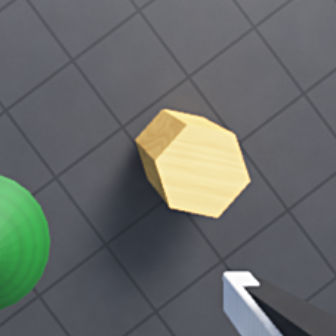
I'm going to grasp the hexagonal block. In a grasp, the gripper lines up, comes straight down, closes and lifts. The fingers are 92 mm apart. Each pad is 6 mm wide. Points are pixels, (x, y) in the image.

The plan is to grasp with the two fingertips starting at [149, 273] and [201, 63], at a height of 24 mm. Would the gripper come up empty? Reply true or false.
false
